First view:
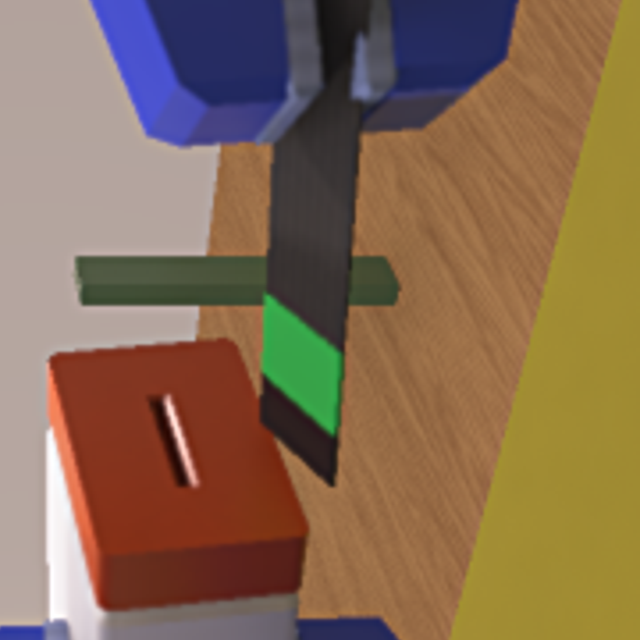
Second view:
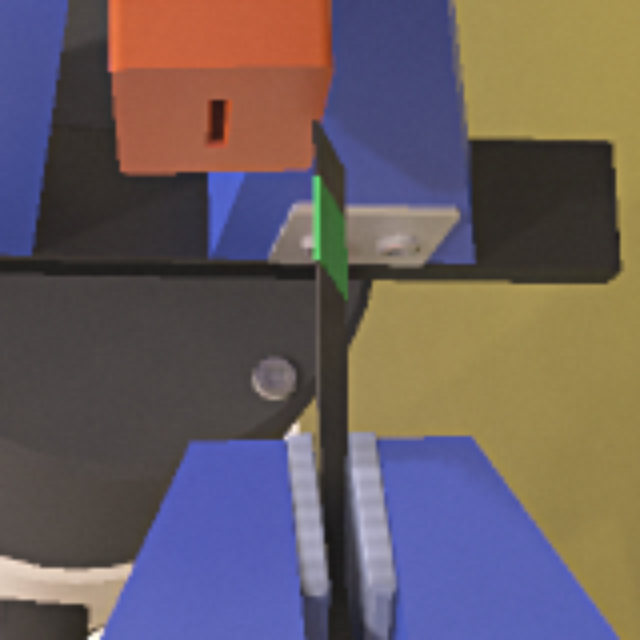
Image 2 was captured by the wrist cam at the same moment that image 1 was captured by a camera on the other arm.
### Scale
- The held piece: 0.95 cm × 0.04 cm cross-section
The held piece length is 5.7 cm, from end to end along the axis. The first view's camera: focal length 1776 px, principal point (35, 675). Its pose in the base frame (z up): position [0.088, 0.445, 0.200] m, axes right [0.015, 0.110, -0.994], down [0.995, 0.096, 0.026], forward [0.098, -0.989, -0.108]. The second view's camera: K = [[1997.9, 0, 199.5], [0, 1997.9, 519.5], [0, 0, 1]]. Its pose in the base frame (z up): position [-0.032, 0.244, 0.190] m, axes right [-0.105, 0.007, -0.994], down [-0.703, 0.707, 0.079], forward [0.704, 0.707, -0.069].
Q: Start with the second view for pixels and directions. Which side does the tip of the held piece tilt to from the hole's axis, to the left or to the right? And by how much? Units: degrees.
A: Right, 1°
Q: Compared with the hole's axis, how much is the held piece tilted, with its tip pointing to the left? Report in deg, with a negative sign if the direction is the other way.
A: -1
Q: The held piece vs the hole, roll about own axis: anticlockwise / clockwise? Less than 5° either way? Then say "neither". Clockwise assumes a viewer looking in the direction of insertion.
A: Anticlockwise
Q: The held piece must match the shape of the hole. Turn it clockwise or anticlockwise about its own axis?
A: Clockwise
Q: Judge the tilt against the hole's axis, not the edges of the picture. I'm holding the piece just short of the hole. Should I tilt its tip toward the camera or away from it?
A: Toward the camera.
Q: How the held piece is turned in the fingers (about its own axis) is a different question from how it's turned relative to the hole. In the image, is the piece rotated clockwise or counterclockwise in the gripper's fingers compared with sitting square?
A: counterclockwise
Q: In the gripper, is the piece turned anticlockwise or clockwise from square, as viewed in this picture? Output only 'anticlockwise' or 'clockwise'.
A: anticlockwise
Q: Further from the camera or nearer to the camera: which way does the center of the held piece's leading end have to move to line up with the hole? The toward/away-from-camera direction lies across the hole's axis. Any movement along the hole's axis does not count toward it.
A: Nearer
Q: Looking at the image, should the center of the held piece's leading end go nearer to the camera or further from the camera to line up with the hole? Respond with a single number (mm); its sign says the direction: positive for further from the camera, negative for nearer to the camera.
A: -4.1
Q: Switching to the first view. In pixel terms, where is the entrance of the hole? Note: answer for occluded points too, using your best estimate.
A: (171, 438)
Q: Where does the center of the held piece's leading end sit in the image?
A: (296, 453)
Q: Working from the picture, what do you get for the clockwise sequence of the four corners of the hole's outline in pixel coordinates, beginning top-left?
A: (151, 397), (164, 396), (193, 482), (179, 484)
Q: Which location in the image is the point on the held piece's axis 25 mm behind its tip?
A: (317, 94)
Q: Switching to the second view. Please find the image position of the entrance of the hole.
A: (218, 124)
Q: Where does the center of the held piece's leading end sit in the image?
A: (329, 146)
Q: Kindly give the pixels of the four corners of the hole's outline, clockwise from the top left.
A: (213, 100), (227, 100), (223, 145), (210, 145)
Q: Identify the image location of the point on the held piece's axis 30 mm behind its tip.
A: (335, 563)
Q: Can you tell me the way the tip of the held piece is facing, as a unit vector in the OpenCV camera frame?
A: [0.00, -0.98, 0.20]
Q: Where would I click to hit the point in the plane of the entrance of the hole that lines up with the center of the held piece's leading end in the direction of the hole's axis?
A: (329, 138)
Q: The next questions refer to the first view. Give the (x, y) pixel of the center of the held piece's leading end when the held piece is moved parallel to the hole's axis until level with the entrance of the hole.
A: (295, 460)
